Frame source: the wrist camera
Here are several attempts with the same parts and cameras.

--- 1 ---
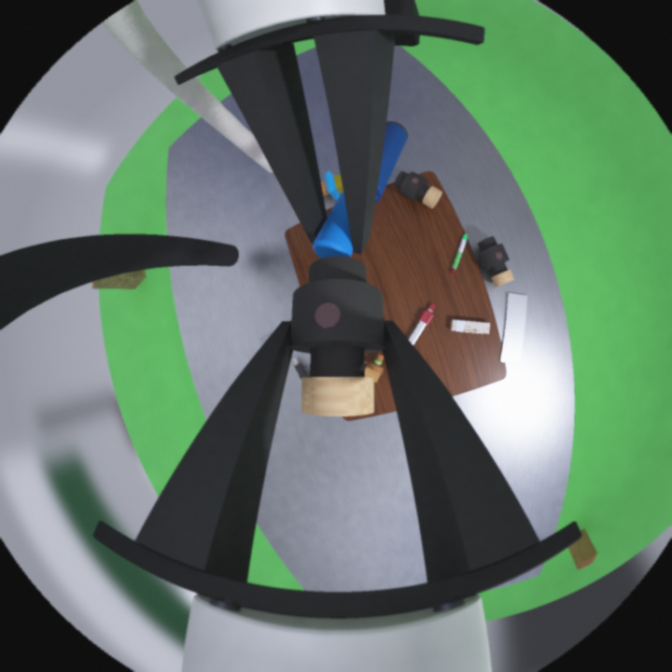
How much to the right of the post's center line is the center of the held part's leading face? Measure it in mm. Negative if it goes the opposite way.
+8.1

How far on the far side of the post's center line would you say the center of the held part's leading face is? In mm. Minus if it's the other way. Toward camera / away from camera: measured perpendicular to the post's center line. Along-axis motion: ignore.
+0.1
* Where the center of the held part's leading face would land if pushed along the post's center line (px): [341, 260]

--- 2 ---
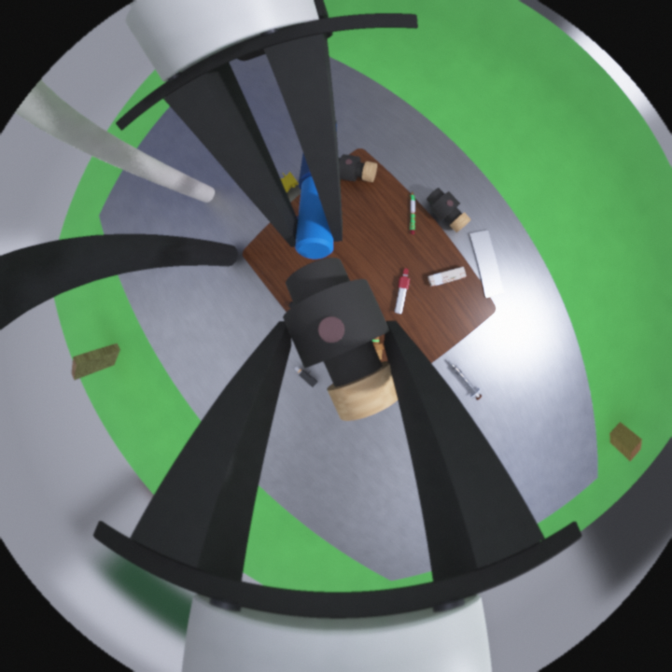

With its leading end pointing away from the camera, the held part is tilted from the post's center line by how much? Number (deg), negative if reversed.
-7

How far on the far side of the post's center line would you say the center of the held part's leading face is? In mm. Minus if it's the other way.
-6.9
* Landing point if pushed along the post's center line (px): [314, 245]

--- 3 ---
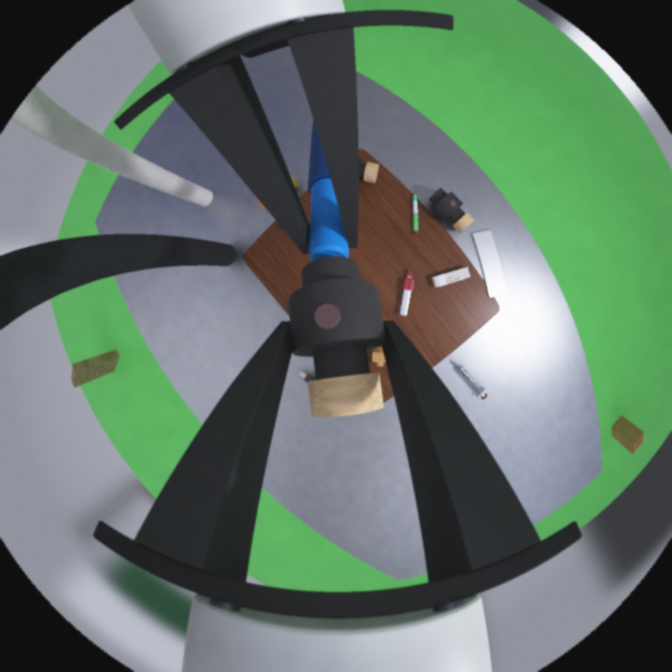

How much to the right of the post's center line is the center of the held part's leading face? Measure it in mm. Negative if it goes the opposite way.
+0.3

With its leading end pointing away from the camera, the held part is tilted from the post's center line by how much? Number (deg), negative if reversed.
0

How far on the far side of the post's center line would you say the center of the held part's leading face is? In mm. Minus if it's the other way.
+2.1
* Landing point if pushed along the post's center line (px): [329, 260]
